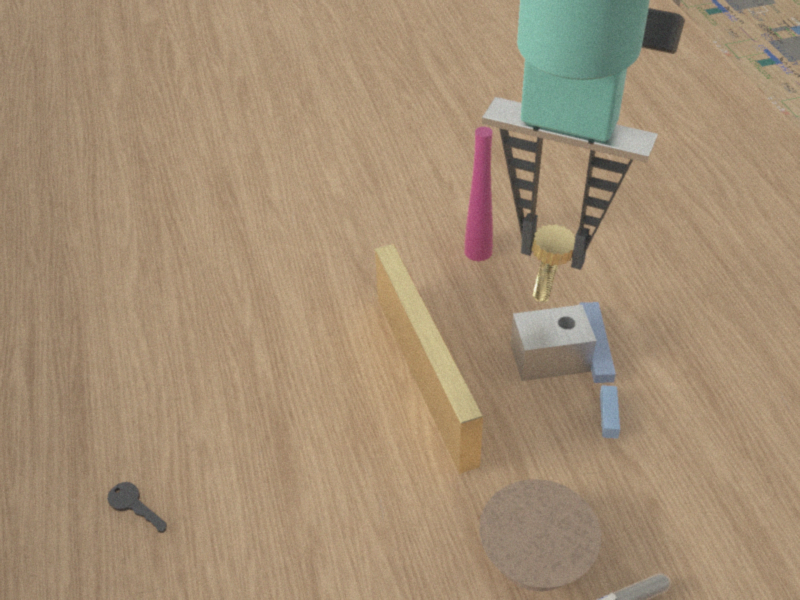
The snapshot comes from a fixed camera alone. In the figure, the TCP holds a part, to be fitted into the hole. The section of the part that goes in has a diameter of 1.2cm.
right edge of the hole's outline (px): [575, 324]
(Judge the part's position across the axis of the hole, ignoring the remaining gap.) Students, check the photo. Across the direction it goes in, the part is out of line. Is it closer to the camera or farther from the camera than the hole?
Farther
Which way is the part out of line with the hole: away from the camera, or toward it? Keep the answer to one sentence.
It is out of line away from the camera.
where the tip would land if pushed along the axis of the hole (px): [538, 315]
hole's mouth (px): [566, 323]
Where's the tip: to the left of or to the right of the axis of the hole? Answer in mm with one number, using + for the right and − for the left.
-21
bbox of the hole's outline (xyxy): [557, 316, 575, 329]
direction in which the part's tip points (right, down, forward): [-0.05, 0.66, 0.75]
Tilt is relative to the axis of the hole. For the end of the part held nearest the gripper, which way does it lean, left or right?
right
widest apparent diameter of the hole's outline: 18 px
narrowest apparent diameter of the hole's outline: 13 px
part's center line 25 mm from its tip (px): [546, 272]
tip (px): [541, 296]
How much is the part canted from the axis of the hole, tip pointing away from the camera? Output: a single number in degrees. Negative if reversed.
1
